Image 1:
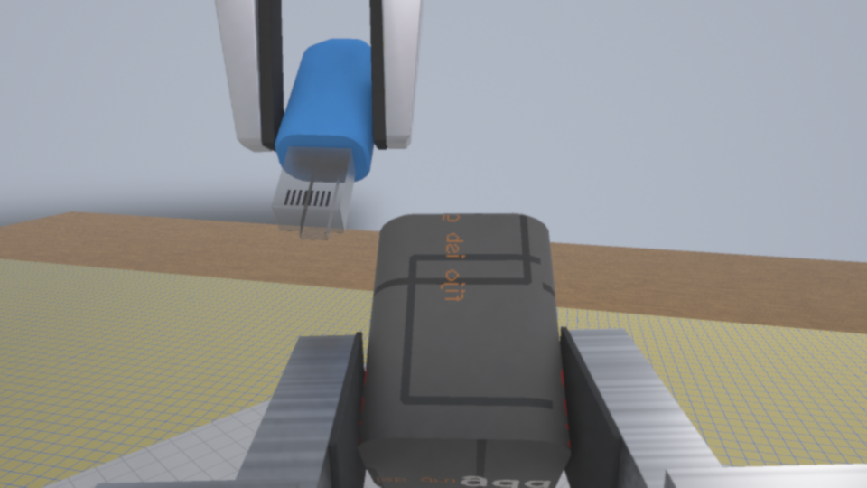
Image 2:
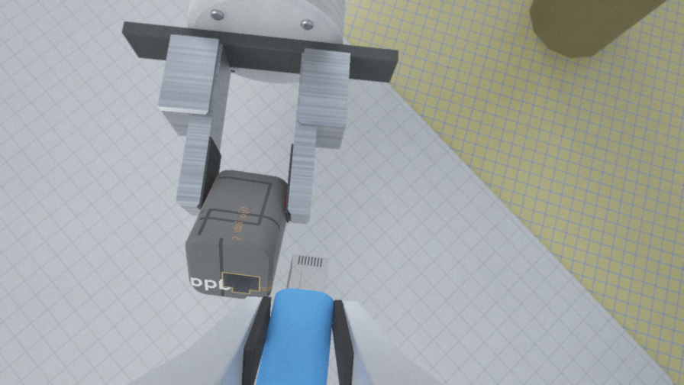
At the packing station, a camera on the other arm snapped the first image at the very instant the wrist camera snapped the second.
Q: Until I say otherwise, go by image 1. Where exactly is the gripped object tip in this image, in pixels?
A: (308, 220)

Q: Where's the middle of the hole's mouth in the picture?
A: (443, 270)

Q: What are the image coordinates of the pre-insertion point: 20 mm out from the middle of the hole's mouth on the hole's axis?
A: (445, 189)

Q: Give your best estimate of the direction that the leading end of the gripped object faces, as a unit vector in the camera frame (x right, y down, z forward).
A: [-0.05, 0.78, -0.62]

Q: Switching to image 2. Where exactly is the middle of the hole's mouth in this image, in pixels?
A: (241, 281)

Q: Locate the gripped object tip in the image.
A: (310, 262)

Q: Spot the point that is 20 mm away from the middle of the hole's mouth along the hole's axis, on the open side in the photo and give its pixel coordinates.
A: (225, 333)

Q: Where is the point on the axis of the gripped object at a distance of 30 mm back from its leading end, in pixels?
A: (297, 349)

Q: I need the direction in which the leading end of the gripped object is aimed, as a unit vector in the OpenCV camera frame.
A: [0.06, -0.66, 0.75]

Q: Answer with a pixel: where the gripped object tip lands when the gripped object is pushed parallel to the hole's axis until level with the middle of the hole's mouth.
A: (310, 261)

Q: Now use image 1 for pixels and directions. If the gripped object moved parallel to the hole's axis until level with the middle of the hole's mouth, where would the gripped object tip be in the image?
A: (308, 222)

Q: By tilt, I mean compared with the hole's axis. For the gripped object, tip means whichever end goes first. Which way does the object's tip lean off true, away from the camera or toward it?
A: Toward

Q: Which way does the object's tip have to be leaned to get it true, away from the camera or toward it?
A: Away

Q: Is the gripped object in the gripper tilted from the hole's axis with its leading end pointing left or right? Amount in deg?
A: Left, 1 degree

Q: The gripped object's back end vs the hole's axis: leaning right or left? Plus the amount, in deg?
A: Right, 1 degree

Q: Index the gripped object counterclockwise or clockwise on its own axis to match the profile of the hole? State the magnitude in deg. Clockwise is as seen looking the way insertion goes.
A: Clockwise, 3 degrees

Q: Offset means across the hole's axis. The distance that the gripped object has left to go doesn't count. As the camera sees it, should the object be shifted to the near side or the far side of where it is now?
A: the far side

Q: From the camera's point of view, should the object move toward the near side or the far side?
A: Toward the far side.
